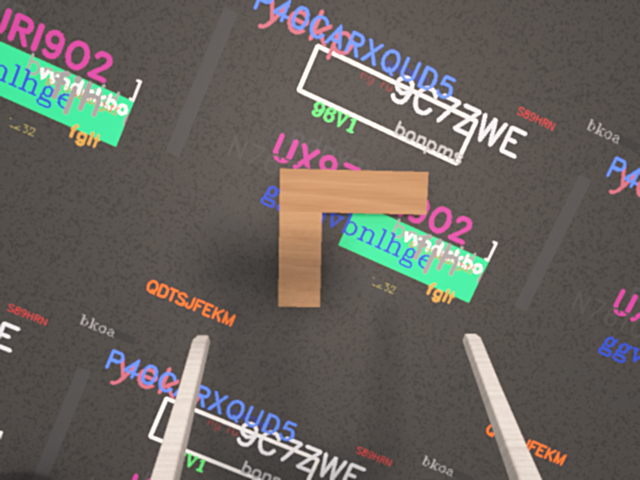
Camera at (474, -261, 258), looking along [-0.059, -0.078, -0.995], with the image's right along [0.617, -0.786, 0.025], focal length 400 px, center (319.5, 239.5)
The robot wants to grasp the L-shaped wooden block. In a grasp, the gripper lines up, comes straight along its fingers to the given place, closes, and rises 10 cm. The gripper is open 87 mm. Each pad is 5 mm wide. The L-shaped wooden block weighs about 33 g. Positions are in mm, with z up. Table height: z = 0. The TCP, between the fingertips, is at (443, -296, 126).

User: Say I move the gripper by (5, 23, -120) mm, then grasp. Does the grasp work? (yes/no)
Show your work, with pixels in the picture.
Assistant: Open fingertips: (232, 246) and (369, 246)
Their height above the table: 6 mm
Way in: clear.
The fingers overlap it by 12 mm from their tips.
Width at the pads: 25 mm
Once gripped, the pads press on it head-on.
Weight: about 33 g
Center of mass: (331, 218)
The pads can hold that.
Answer: yes

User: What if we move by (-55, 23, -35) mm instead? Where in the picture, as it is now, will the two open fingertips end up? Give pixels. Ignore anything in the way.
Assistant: (108, 378) and (311, 376)

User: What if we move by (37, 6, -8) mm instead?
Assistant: (263, 240) and (508, 239)

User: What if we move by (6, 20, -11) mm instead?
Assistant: (182, 282) and (421, 281)

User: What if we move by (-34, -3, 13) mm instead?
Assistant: (140, 442) and (418, 439)

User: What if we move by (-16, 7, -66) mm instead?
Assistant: (210, 310) and (382, 309)

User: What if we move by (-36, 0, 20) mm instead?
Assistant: (117, 457) and (412, 453)
